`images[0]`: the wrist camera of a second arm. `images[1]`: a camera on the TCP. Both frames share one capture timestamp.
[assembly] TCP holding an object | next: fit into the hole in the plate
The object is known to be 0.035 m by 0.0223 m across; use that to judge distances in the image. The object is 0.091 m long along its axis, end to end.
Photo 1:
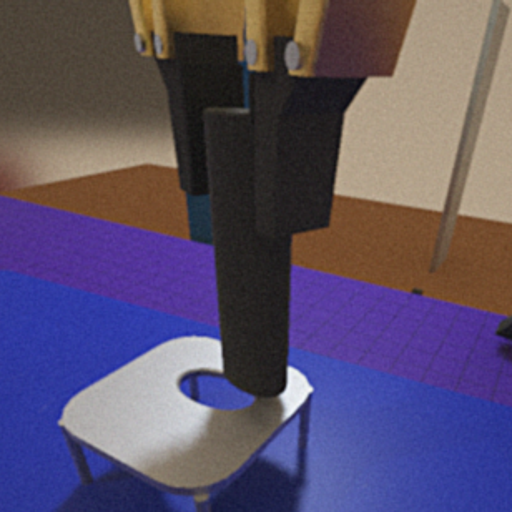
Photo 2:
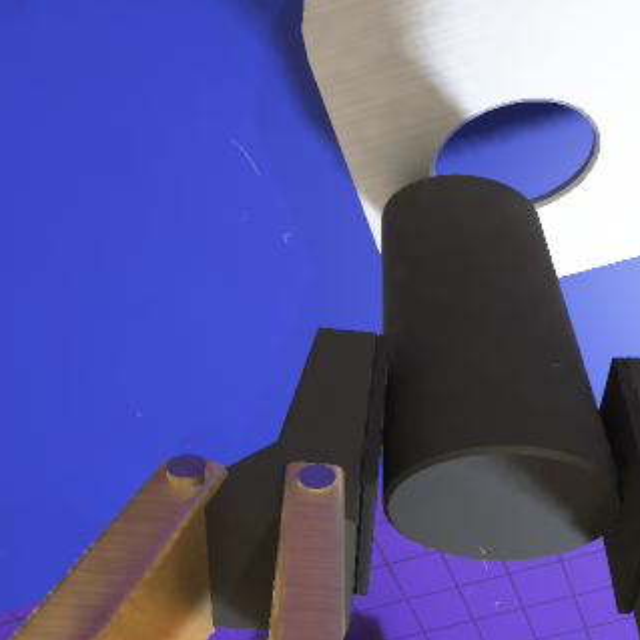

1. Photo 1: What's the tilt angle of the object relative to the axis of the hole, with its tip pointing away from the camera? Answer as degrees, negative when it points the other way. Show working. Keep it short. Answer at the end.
If it were straight, the object would be seen about 55° from end-on
It's seen about 57° from end-on
Its rear end leans 57 - 55 = 2° further from the camera, so its tip points nearer to the camera
Final answer: -2

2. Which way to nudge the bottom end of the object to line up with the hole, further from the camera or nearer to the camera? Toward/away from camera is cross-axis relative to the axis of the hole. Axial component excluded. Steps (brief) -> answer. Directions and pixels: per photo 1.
Photo 1: tip at (254, 376), hole at (215, 387)
Photo 2: tip at (461, 221), hole at (514, 159)
Let g be the gap along the axis, d the offset away from photo 1's camera, and s the offset to the right in photo 1
s ≈ 16.1 mm
In photo 1 it looks 3.0 mm out along the axis: 0.81 g + 0.59 d - 0.03 s = 3.0
In photo 2 it looks -14.4 mm across the axis (right is positive): 0.64 d - 0.77 s = -14.4
Solving: g = 6.6 mm, d = -3.1 mm
Final answer: further

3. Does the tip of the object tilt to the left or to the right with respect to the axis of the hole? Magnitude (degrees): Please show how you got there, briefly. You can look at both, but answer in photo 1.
Tip at (254, 376)
50 mm back along its center line: (251, 254)
If it were straight, that would be at (252, 255)
The difference has a component of 0.4 px to the left
At about 2.93 px/mm, that's 0.4 / 2.93 = 0.1 mm
Its rear end leans asin(0.1 / 50) = 0° that way
Final answer: 0 degrees

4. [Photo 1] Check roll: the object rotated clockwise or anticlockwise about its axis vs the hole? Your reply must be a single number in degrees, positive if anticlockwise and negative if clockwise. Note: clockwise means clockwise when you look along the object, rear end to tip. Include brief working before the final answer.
Across its tip, its midline runs from (232, 384) to (274, 369)
Matched to the hole, that would run from (239, 388) to (268, 366)
So it's rolled about 23° clockwise
Final answer: -23

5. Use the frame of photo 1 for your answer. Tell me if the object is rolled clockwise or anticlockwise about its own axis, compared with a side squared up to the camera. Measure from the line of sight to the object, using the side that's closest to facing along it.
anticlockwise

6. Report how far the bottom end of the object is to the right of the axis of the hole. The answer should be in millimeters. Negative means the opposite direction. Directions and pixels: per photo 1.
16.1

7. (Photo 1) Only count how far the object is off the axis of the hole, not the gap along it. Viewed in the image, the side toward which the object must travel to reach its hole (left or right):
Left
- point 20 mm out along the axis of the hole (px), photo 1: (212, 346)
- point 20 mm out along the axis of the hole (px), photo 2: (523, 197)
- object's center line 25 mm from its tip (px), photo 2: (470, 278)
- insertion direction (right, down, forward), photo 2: [-0.04, -0.61, 0.79]
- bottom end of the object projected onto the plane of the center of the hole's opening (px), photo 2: (460, 209)
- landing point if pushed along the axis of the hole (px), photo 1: (254, 390)

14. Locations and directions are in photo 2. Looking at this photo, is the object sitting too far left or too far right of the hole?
It's sitting too far left.

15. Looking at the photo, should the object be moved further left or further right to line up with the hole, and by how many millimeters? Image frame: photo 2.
Further right, 13.6 mm
